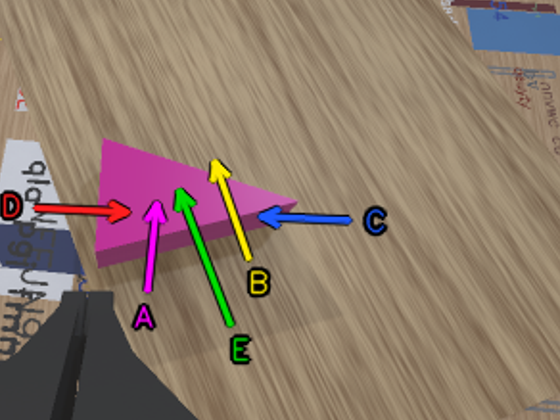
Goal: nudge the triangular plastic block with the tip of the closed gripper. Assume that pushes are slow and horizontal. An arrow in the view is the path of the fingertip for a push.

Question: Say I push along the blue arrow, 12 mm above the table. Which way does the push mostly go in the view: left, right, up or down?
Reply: left

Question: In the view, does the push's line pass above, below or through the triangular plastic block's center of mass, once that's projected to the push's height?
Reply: Through it

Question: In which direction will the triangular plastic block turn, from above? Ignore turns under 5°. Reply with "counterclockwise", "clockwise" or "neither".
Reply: neither
